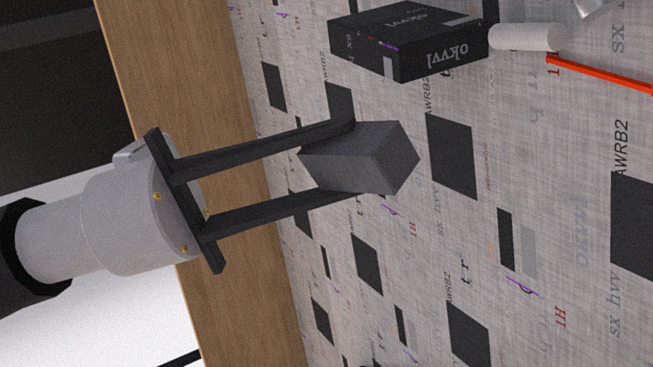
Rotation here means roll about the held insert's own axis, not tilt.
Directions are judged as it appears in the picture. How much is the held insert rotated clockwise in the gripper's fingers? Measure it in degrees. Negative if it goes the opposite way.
-14

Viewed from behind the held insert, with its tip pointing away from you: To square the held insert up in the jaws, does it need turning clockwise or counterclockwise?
counterclockwise

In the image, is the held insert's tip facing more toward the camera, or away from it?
toward
